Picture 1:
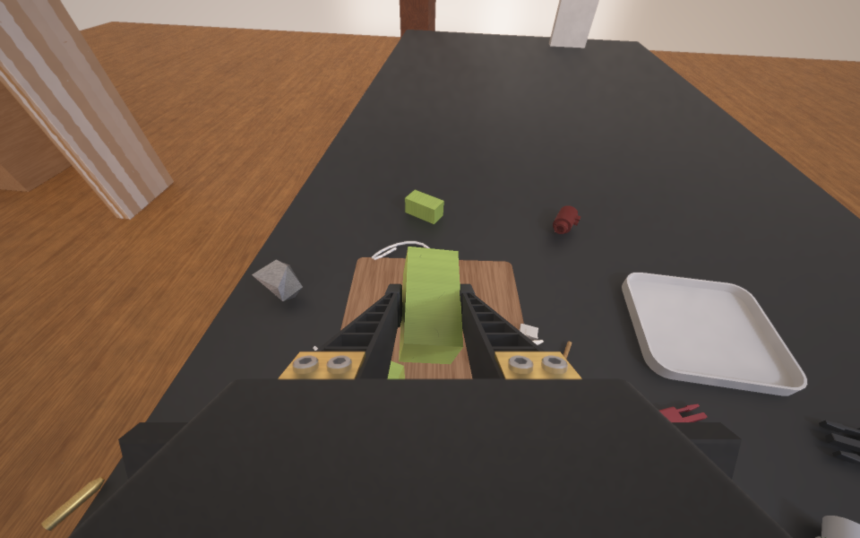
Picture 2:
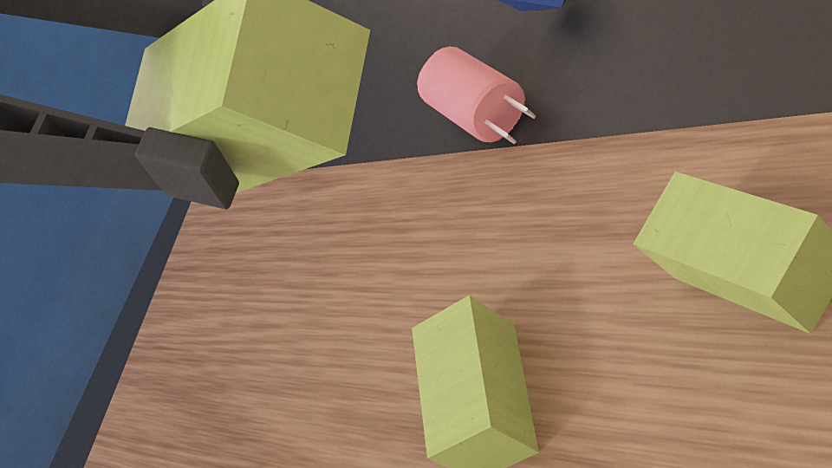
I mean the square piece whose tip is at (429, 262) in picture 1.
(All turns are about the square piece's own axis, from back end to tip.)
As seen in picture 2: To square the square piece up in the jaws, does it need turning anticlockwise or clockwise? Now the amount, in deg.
clockwise, 9°

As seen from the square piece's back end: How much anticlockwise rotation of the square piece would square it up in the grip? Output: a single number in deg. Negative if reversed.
9

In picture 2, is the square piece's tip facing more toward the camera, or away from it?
toward

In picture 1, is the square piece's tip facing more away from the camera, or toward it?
away

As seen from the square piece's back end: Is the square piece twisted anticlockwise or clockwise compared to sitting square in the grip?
clockwise
